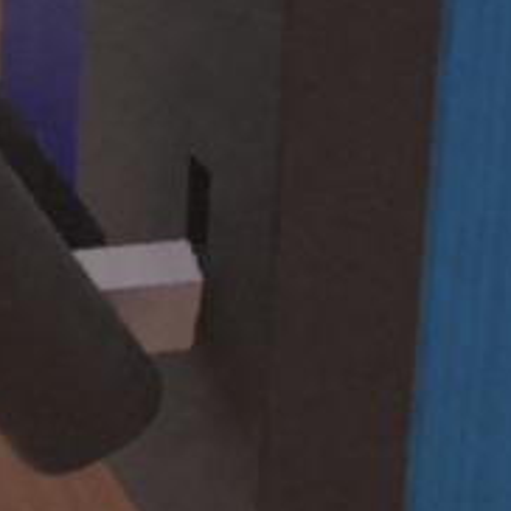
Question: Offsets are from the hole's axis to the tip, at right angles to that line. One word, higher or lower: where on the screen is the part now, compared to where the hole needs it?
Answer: lower
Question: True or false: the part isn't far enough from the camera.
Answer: False
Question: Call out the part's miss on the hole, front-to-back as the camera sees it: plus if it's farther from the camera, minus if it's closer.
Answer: +3.0 mm
